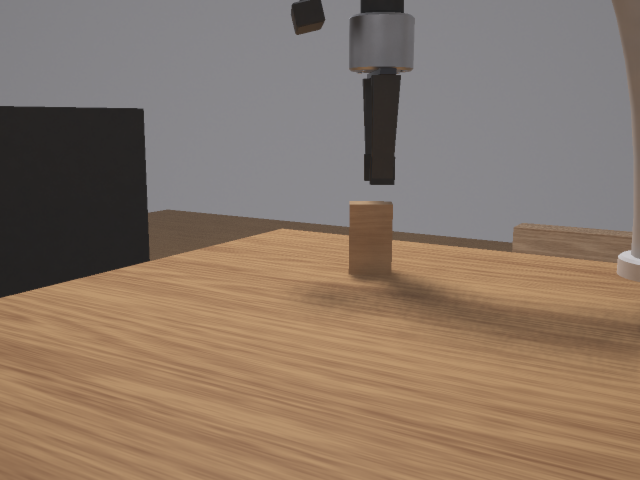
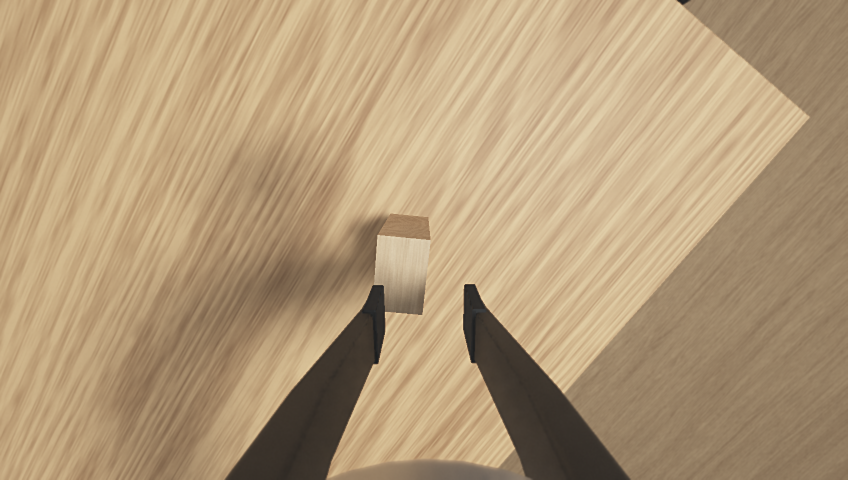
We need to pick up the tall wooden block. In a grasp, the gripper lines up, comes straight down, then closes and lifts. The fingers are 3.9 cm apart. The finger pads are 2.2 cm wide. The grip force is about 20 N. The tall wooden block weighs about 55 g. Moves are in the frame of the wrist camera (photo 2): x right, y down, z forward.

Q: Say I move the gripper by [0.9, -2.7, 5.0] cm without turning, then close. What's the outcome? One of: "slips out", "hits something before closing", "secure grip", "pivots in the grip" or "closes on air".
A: hits something before closing

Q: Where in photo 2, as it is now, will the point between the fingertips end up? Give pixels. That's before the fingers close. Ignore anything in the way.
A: [437, 251]

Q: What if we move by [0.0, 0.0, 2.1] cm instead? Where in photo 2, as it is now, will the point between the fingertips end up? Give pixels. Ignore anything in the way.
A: [424, 300]

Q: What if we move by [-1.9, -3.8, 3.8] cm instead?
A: [393, 233]

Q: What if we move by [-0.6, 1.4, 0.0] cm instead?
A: [412, 335]

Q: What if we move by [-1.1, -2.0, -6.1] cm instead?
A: [389, 284]

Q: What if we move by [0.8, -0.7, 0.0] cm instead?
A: [439, 293]

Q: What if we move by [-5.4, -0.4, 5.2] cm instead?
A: [342, 285]

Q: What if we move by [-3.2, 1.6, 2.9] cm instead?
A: [368, 324]

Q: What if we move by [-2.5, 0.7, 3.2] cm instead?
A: [382, 308]
